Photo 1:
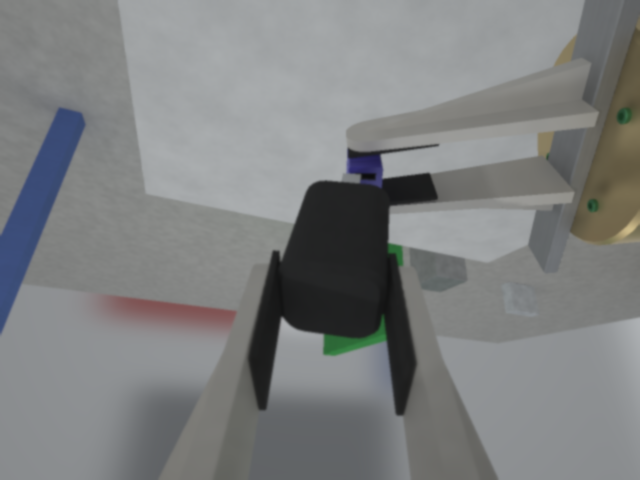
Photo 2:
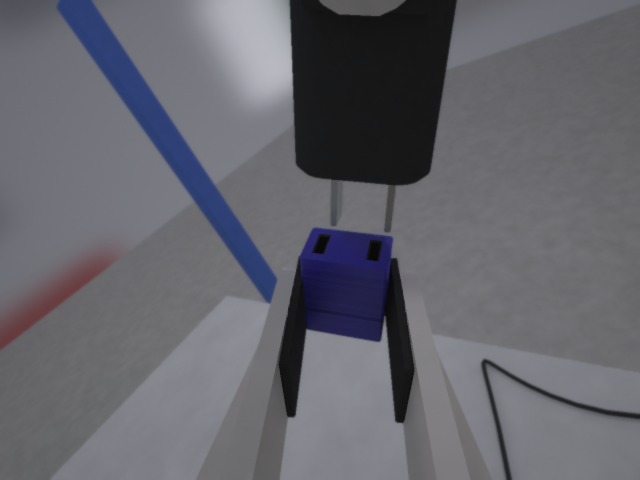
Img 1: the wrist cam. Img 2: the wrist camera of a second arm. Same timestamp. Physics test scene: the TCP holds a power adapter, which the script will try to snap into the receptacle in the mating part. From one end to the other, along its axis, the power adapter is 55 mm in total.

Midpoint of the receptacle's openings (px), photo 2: (347, 246)
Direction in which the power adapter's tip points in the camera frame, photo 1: [0.16, -0.64, 0.75]
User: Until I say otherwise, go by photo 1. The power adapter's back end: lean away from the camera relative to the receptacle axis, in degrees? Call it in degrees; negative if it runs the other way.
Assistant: -1
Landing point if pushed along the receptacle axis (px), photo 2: (361, 235)
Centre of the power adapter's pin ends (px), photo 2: (361, 223)
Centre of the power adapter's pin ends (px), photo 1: (350, 190)
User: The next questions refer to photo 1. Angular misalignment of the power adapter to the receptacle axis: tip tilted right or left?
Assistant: Right
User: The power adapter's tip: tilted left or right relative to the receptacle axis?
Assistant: Right
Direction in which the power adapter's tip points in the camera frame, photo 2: [0.00, 0.86, 0.51]
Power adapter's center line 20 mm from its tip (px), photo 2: (367, 141)
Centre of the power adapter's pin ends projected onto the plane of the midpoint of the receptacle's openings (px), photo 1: (350, 185)
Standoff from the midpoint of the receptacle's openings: 3.4 mm
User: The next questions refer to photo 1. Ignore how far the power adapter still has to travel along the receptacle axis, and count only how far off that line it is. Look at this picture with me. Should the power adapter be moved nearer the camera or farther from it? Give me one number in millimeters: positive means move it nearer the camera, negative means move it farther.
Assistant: -3.1 mm
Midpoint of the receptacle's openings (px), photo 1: (364, 191)
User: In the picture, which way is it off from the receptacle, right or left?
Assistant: left
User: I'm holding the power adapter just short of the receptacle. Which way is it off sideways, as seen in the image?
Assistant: Left.
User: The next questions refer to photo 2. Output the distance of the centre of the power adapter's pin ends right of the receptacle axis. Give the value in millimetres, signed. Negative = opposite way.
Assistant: 3.2
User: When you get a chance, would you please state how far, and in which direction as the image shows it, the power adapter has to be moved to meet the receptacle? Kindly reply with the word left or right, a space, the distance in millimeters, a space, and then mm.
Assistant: left 3.2 mm
